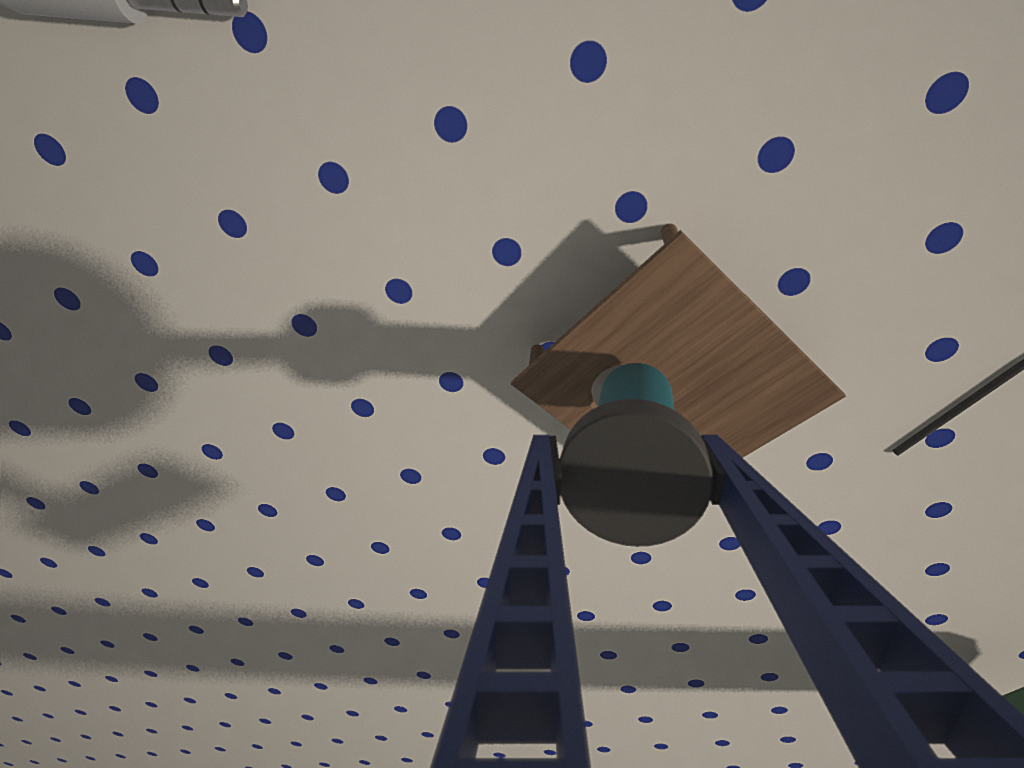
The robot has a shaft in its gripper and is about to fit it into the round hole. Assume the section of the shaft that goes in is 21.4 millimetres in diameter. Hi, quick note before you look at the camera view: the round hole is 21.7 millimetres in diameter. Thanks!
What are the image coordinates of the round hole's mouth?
(624, 393)
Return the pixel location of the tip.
(636, 394)
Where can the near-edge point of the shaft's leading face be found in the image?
(633, 365)
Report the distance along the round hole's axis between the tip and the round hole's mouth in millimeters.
9 mm
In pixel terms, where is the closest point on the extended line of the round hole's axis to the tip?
(626, 411)
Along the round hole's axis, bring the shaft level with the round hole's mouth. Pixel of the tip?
(633, 376)
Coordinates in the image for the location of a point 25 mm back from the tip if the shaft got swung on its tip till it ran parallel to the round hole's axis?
(643, 450)
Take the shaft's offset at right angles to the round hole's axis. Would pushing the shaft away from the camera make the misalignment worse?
No
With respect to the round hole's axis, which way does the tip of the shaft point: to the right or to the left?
Right
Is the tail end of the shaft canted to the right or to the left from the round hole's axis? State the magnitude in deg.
Left, 4°
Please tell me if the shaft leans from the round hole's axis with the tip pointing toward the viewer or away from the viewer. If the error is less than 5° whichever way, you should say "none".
Away
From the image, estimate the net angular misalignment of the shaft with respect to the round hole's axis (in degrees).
18°
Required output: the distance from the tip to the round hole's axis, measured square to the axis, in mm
7 mm
